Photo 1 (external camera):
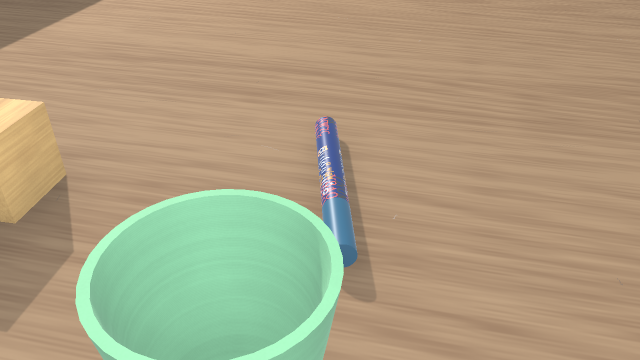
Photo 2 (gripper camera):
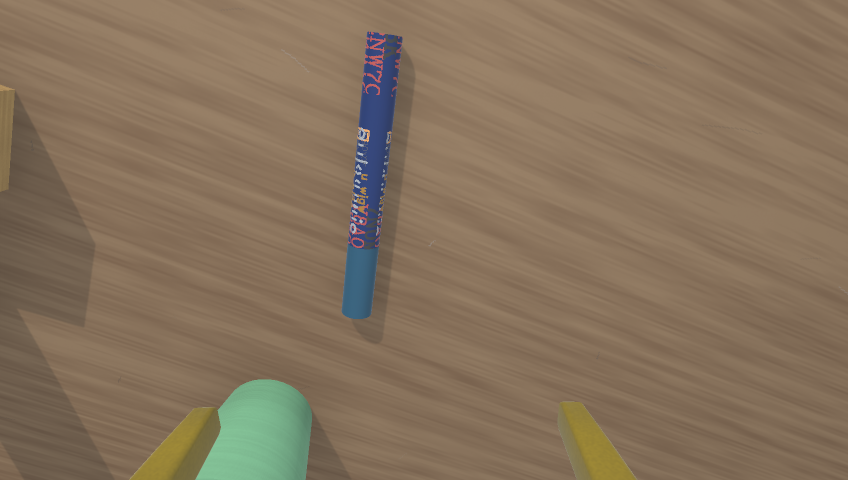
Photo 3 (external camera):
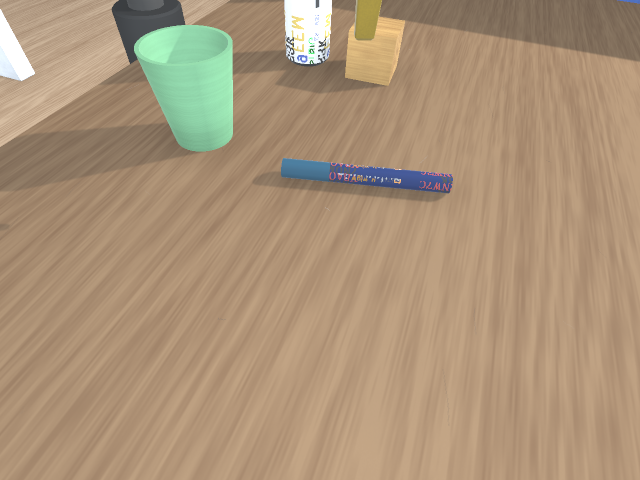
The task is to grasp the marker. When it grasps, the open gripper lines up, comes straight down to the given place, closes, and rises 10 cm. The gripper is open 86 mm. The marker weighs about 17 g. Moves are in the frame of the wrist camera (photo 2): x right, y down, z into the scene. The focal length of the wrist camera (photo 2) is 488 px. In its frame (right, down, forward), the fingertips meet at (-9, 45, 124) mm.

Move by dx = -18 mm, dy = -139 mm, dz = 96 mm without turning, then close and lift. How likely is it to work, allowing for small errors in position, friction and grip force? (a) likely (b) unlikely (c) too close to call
c

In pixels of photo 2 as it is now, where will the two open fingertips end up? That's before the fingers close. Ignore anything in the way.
(269, 32) and (460, 29)

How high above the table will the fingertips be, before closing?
3 mm

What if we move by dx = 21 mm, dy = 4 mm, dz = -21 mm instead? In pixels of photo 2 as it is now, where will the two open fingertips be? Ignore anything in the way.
(276, 472) and (686, 466)

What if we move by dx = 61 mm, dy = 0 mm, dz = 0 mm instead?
(460, 418) and (799, 413)
